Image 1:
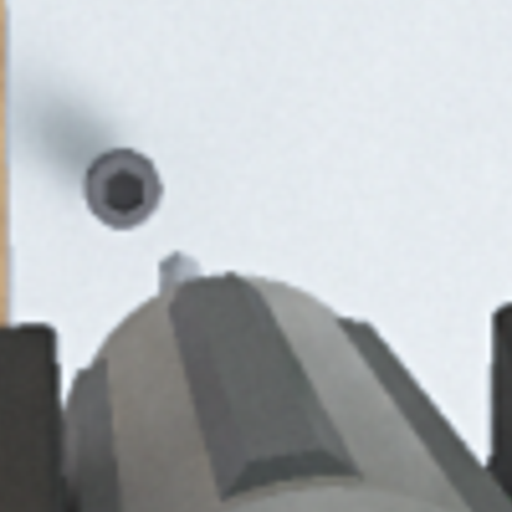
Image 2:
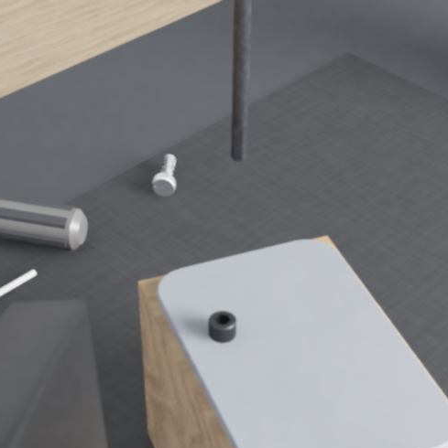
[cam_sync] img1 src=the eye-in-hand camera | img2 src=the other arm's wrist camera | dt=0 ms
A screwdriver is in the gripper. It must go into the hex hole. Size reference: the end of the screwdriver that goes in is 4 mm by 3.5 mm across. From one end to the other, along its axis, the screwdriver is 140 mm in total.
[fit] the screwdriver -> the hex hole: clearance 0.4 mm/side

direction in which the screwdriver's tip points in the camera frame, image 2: [-0.04, 0.70, 0.71]
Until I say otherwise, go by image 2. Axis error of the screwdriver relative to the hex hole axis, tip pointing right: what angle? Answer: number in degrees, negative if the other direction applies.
0
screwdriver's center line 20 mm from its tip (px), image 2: (240, 87)
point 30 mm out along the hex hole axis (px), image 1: (132, 222)
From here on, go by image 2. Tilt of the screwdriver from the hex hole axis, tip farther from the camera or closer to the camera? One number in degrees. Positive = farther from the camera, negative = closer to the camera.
0
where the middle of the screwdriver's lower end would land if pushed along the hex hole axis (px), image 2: (233, 320)
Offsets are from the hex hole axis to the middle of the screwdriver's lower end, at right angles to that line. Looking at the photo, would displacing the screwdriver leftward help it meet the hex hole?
Yes
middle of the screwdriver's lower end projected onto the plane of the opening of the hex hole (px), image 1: (152, 205)
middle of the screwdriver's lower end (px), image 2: (238, 158)
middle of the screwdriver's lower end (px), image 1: (178, 272)
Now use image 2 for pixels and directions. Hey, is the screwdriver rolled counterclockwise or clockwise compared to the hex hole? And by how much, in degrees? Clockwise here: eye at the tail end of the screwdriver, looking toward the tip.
2° counterclockwise
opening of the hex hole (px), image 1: (124, 191)
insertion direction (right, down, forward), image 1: [0.02, -0.21, 0.98]
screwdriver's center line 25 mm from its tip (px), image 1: (191, 312)
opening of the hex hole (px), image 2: (222, 319)
